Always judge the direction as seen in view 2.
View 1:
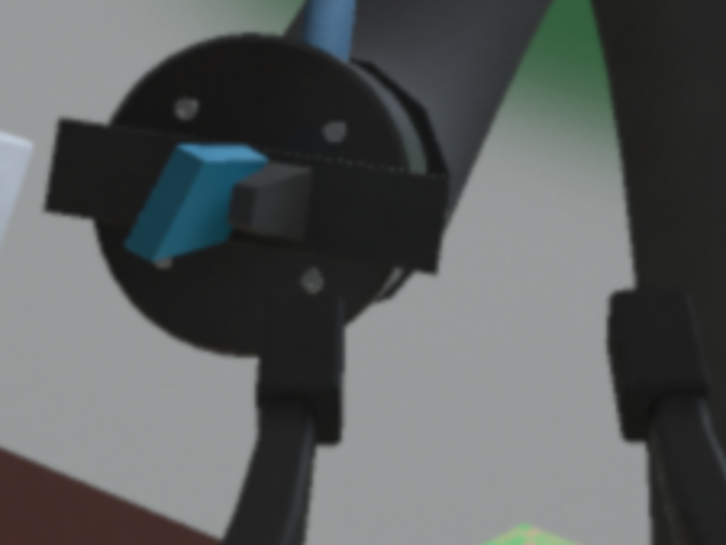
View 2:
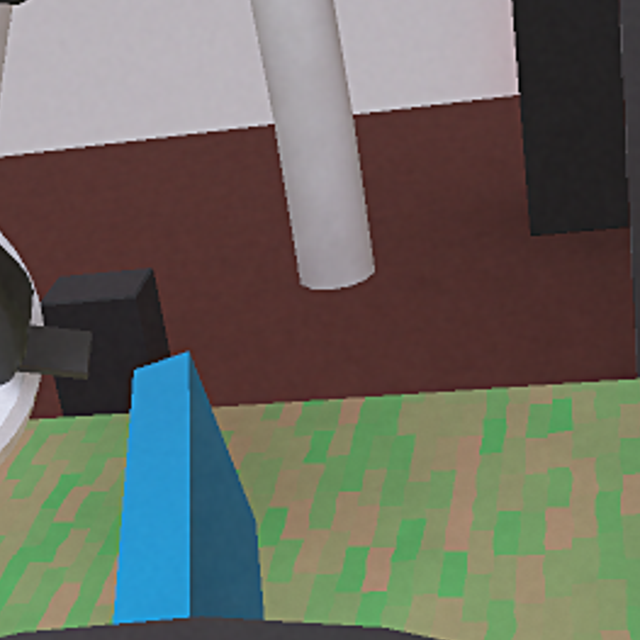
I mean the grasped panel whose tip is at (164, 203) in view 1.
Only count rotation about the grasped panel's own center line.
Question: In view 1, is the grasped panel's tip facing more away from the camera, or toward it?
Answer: Toward
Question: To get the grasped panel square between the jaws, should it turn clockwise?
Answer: Yes
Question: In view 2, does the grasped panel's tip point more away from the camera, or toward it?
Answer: Away
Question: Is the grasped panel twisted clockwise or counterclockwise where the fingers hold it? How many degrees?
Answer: 19 deg counterclockwise
